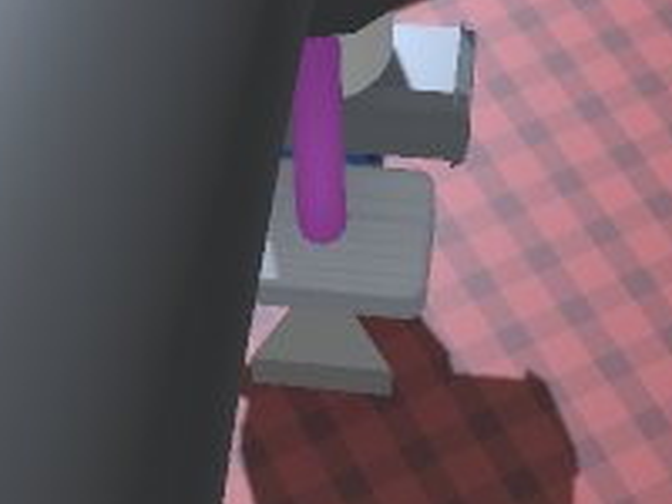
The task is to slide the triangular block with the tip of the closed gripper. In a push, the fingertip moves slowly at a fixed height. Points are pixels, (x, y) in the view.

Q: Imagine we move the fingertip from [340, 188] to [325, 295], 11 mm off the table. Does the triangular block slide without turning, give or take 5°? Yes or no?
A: Yes
